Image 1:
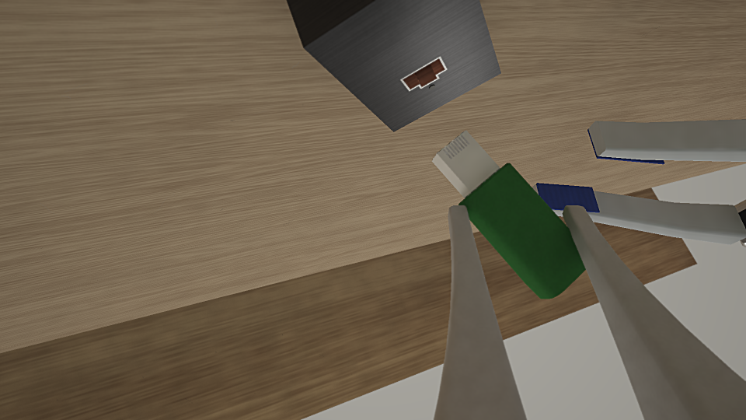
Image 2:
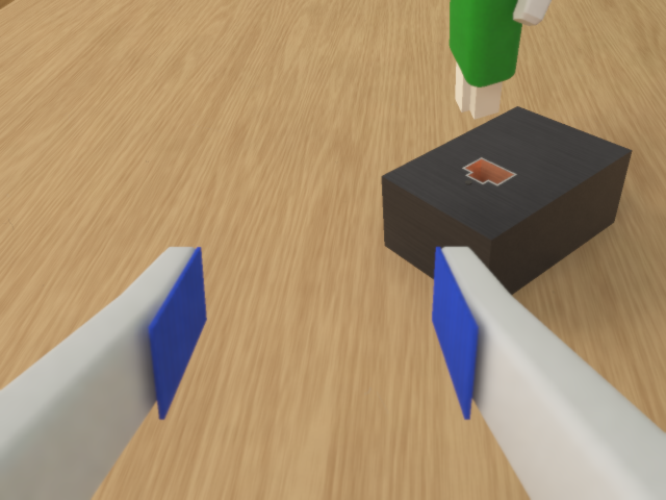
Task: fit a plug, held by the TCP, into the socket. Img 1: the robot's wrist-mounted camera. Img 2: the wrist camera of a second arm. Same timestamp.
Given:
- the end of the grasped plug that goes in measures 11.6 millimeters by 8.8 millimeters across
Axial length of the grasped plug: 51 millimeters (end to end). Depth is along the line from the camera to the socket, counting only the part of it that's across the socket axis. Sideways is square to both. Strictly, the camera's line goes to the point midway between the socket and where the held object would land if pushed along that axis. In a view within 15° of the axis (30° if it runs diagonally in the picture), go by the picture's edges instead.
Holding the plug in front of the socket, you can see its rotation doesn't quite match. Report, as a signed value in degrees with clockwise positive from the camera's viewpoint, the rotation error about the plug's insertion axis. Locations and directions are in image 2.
+26 degrees
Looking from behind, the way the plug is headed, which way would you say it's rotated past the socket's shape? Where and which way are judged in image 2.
Clockwise.
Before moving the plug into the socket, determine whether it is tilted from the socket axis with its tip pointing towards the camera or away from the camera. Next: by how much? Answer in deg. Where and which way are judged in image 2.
23 degrees away
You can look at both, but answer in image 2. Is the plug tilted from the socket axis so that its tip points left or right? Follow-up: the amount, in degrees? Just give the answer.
1 degree left
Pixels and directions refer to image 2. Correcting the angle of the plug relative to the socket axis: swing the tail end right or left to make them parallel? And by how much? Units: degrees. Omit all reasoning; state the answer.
1 degree left
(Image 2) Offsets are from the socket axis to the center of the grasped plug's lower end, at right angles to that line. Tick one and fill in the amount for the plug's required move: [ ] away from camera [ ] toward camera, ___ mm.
Away from camera, 1.3 mm
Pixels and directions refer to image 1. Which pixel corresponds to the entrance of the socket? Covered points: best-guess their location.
[424, 74]
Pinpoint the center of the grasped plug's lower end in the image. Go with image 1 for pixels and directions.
[448, 145]
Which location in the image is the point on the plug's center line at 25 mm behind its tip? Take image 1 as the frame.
[505, 209]
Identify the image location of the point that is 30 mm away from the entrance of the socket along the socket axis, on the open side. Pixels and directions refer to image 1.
[463, 159]
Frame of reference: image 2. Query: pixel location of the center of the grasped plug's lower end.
[478, 100]
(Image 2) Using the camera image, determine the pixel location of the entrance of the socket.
[489, 171]
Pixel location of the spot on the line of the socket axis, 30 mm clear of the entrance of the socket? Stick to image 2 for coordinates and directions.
[497, 71]
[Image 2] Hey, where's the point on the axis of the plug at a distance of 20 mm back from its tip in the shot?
[482, 43]
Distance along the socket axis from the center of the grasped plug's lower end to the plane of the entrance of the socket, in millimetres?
22.6 mm
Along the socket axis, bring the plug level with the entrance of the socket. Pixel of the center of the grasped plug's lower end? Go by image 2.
[473, 173]
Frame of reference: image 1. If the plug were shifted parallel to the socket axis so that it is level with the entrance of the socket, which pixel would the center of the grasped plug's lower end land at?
[420, 84]
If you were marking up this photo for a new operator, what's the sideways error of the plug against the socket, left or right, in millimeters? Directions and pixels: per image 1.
Left, 2.1 mm
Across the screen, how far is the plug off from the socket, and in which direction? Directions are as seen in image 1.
2.1 mm to the left
